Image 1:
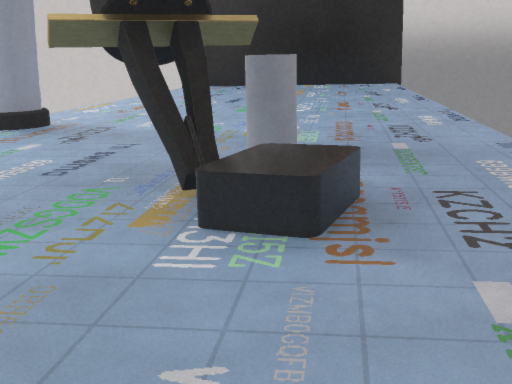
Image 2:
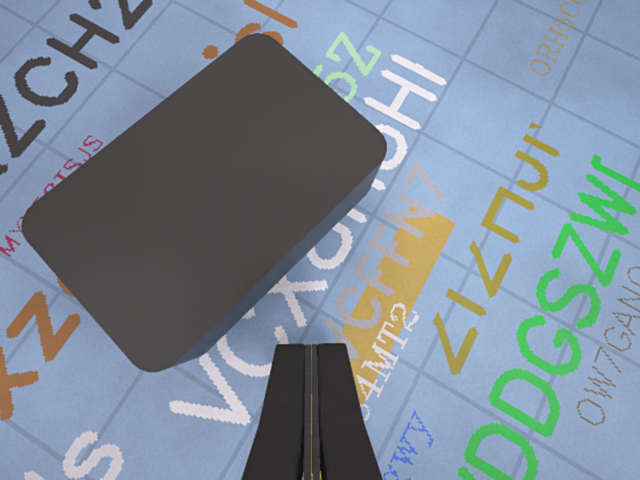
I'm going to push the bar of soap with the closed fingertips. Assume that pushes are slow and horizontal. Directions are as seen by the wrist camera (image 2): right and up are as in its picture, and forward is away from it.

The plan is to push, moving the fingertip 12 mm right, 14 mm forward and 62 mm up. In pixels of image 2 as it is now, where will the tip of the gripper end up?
(347, 165)

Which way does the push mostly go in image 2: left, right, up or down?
up

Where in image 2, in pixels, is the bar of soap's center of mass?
(224, 198)

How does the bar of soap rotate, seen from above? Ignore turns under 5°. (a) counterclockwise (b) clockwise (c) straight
a

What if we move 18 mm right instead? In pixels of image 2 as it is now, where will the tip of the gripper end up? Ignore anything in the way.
(371, 363)

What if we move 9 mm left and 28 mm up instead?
(281, 267)

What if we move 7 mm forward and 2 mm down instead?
(311, 360)

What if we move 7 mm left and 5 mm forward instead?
(289, 356)

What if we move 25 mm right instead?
(395, 363)
